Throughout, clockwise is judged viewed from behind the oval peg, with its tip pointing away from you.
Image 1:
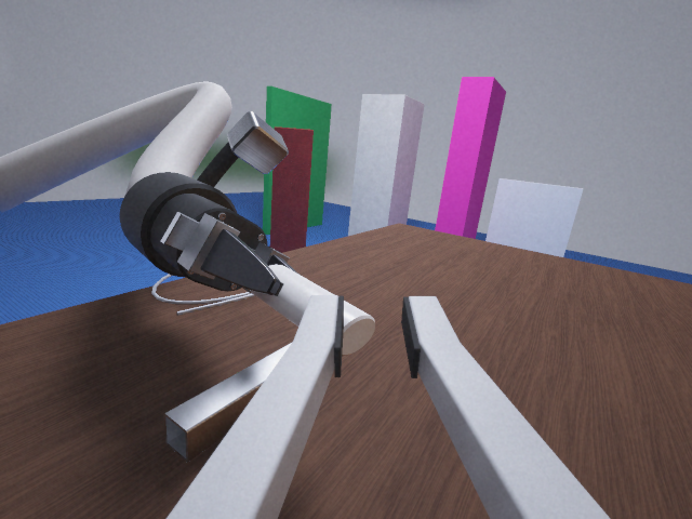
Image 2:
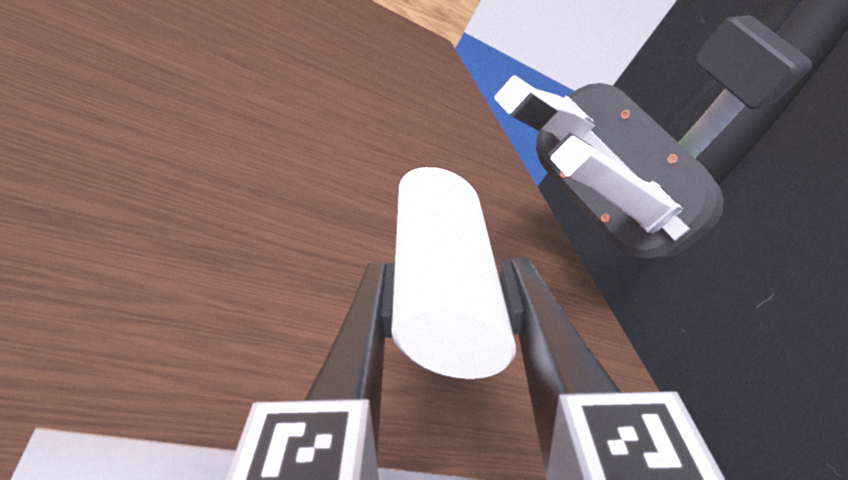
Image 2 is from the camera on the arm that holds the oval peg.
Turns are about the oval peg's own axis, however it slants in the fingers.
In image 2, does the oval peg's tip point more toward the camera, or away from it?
Away
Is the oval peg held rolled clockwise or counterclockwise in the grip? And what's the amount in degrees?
30 degrees clockwise
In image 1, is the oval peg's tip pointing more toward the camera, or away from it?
Toward
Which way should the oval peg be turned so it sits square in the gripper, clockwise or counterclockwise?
Counterclockwise
